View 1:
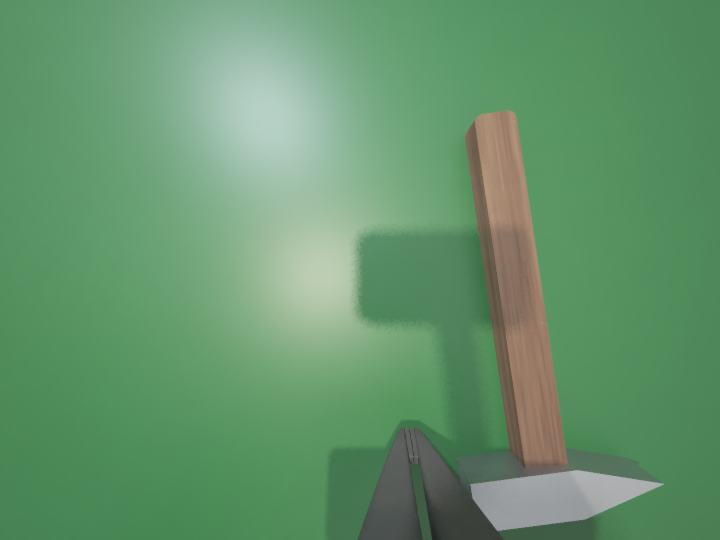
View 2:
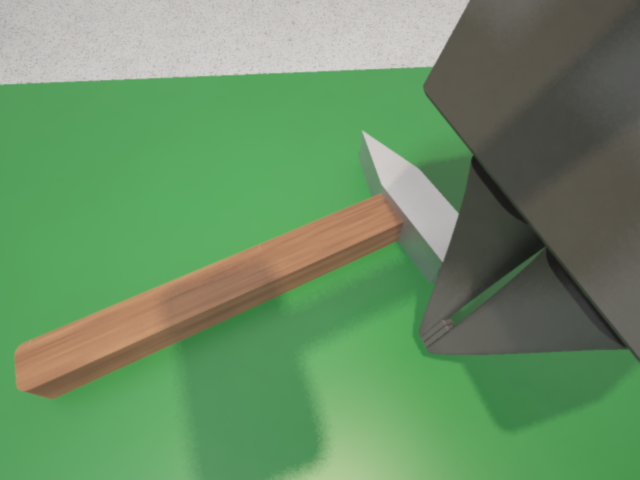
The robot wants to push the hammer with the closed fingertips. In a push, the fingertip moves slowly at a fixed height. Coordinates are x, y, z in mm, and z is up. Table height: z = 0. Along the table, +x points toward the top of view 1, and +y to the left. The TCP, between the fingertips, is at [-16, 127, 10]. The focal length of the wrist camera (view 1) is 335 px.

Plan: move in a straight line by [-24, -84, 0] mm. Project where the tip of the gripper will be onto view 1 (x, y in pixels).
[591, 484]

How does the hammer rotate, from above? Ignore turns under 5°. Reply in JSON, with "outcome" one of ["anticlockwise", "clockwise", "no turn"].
{"outcome": "no turn"}
